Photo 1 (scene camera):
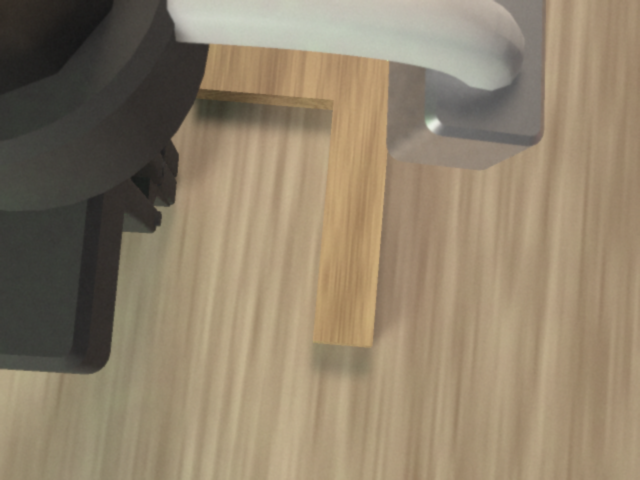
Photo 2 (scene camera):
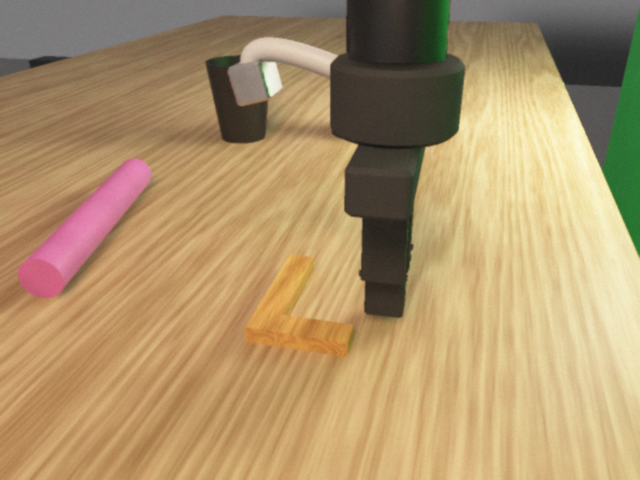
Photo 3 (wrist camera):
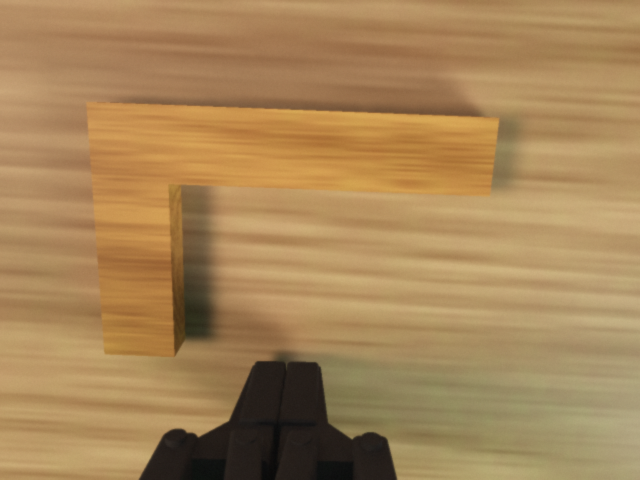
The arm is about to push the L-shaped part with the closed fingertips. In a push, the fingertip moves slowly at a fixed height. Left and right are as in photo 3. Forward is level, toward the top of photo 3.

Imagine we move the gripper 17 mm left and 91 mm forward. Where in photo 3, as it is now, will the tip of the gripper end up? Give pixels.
(211, 74)

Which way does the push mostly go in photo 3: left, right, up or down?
up

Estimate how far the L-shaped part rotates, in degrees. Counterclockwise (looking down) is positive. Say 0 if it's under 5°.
0

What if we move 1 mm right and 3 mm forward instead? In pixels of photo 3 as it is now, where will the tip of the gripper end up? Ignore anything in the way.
(289, 391)
